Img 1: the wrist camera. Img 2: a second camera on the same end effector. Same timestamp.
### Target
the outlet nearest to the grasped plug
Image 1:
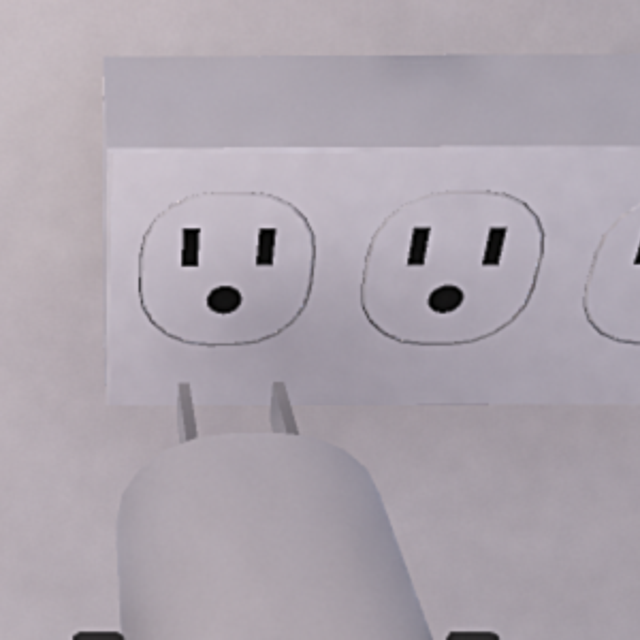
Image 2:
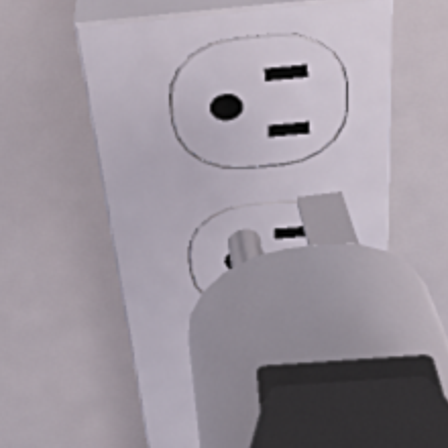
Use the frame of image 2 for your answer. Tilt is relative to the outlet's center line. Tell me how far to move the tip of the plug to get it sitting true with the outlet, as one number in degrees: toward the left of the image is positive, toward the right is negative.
-3°
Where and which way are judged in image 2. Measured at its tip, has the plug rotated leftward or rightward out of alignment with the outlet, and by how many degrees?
Leftward, 3°
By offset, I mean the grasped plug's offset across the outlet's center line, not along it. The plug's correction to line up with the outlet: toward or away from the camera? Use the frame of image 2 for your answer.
Away
